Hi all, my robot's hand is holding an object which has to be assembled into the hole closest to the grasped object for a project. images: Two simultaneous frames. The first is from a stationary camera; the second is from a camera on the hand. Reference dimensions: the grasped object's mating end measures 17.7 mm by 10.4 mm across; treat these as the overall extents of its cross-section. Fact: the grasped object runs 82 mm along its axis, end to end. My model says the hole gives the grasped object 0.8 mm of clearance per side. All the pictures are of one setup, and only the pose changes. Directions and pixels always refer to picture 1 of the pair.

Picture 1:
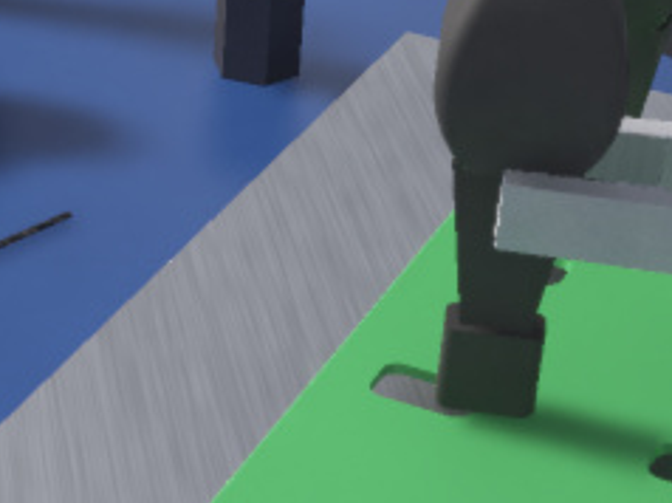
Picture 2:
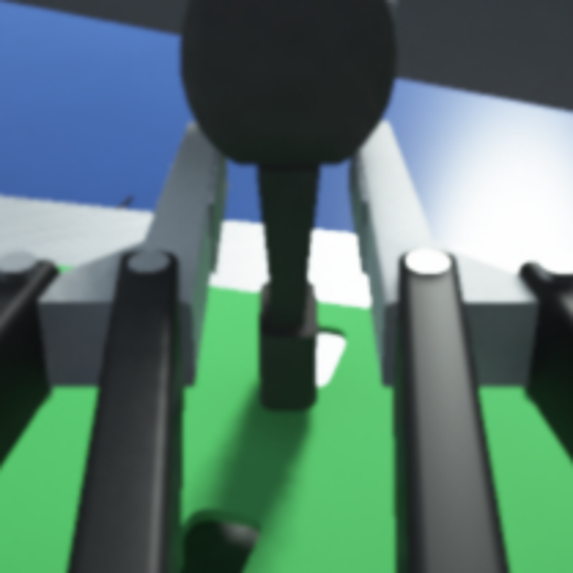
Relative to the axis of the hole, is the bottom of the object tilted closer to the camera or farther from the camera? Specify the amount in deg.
3° closer
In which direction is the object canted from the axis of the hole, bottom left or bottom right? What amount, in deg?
1° left
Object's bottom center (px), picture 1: x=484, y=399
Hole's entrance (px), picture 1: x=426, y=389
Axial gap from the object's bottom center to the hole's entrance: 1.8 mm

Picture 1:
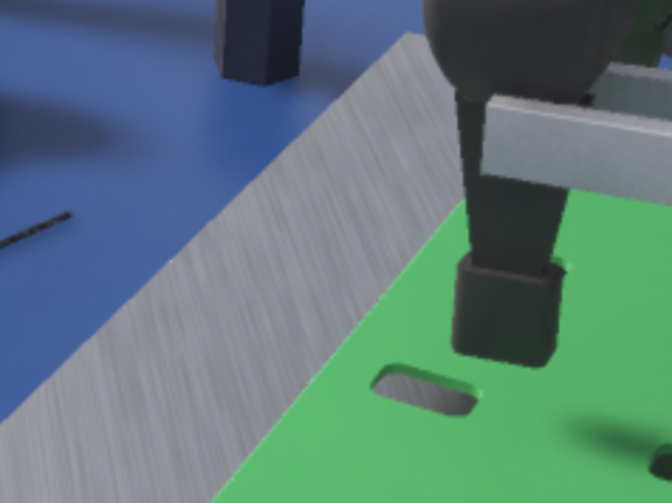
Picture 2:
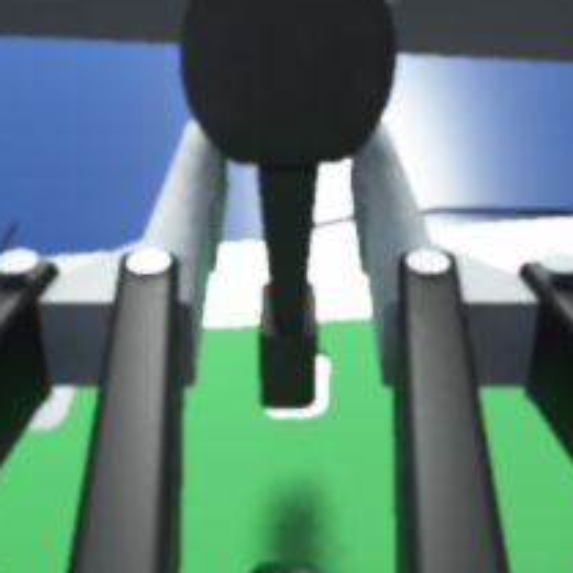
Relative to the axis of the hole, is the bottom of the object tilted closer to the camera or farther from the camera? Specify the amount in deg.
8° closer
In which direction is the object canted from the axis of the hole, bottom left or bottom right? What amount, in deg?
2° right
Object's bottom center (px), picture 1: x=503, y=351
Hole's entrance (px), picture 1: x=426, y=389
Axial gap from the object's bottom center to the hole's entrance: 12.1 mm

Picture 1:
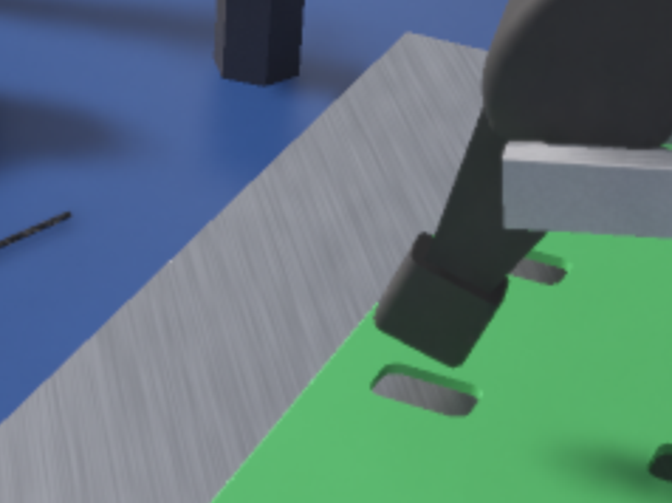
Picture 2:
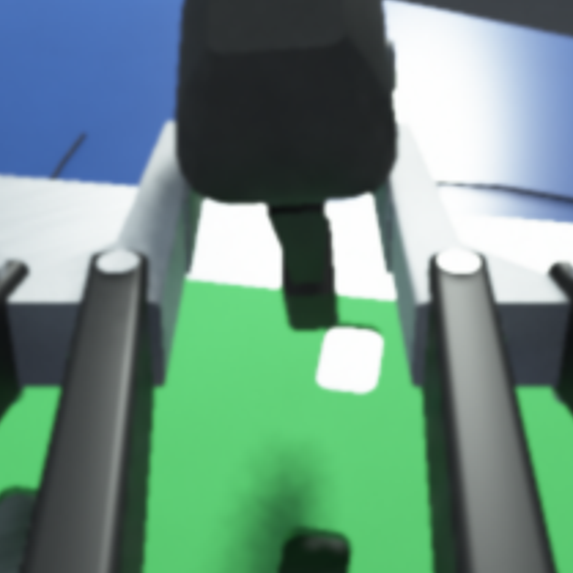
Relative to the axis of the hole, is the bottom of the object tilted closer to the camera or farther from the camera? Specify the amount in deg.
6° farther
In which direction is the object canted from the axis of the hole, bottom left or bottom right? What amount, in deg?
21° left
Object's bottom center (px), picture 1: x=420, y=333
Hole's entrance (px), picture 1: x=426, y=389
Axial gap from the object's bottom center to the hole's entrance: 16.3 mm

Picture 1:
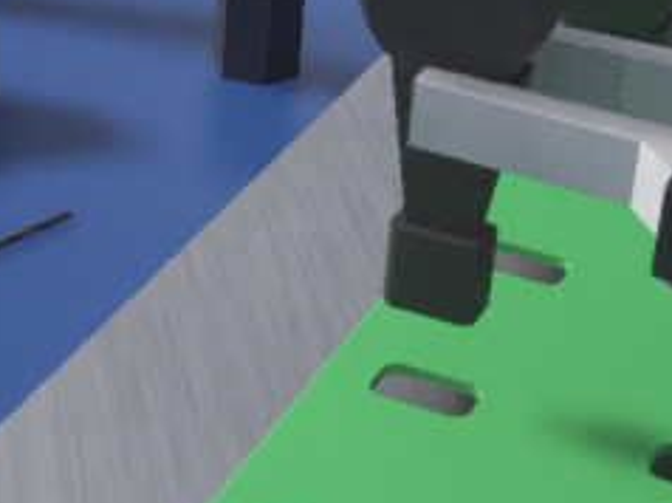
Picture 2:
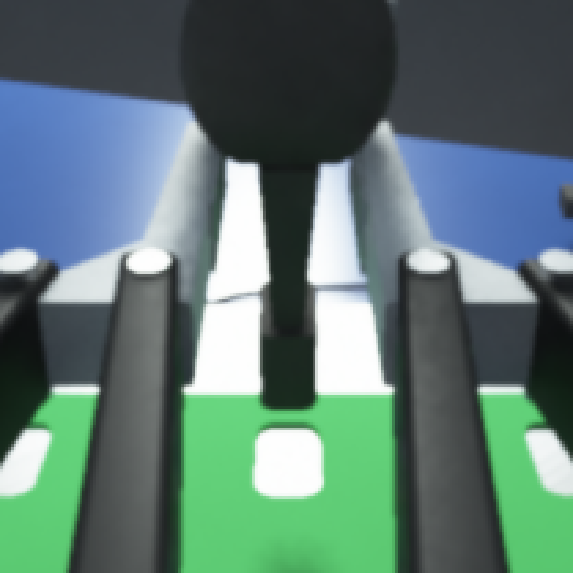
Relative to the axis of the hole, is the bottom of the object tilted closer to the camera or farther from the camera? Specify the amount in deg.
0°
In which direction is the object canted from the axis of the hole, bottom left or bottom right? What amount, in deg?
0°
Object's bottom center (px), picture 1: x=435, y=304
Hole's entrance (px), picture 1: x=426, y=389
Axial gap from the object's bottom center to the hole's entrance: 18.0 mm

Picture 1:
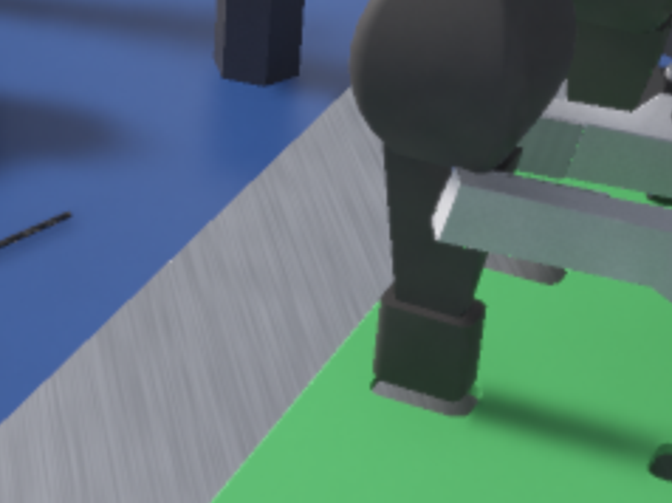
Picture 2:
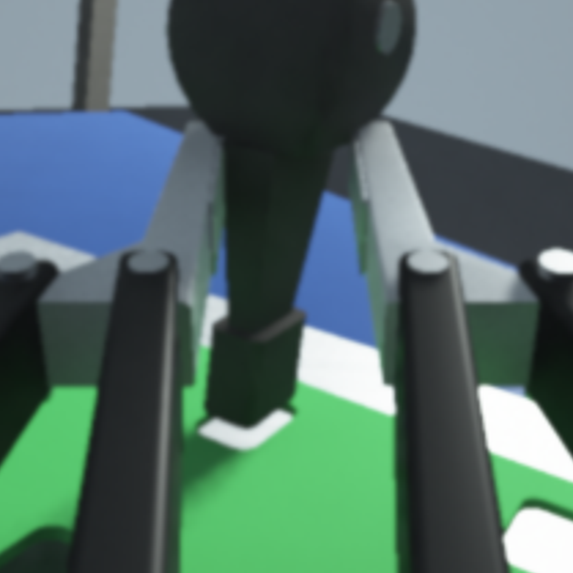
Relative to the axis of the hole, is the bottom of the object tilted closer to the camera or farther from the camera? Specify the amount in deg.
0°
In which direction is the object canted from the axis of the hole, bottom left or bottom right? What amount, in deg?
1° left
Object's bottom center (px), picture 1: x=424, y=378
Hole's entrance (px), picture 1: x=426, y=389
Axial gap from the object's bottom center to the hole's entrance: 2.3 mm
